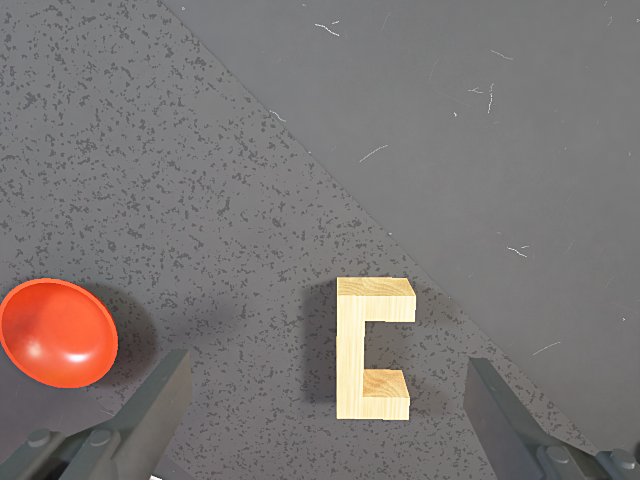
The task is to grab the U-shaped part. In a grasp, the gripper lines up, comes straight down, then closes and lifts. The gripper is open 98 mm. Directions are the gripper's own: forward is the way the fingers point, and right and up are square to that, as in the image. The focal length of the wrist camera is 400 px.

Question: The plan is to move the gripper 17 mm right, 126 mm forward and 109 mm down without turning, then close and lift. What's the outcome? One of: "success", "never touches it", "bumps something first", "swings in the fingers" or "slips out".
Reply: success

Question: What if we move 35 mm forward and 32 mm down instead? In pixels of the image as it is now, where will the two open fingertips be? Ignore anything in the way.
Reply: (221, 389) and (433, 396)

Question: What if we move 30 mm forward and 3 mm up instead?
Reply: (214, 327) and (443, 333)

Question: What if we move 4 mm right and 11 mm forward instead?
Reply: (212, 358) and (468, 366)

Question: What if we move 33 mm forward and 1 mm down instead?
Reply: (216, 332) and (441, 339)
